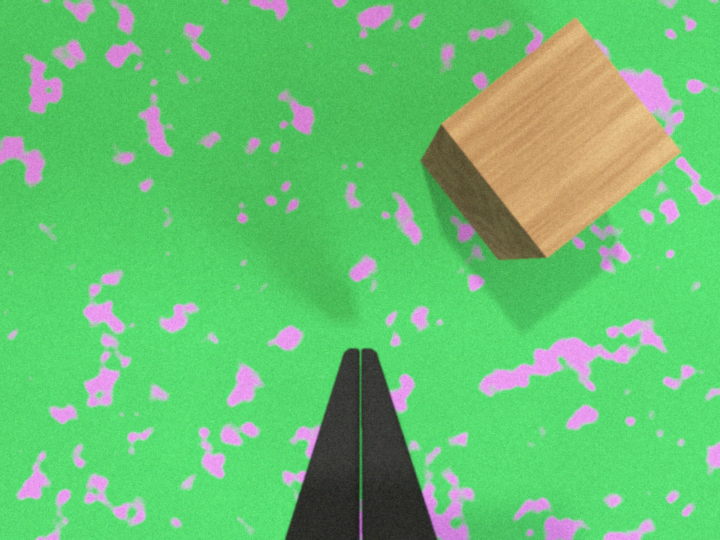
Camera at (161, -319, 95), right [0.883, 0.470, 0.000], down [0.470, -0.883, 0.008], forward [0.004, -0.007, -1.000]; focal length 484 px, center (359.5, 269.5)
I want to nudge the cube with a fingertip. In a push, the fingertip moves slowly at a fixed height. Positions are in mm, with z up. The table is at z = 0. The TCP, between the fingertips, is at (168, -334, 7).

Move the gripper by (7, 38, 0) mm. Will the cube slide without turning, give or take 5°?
Yes
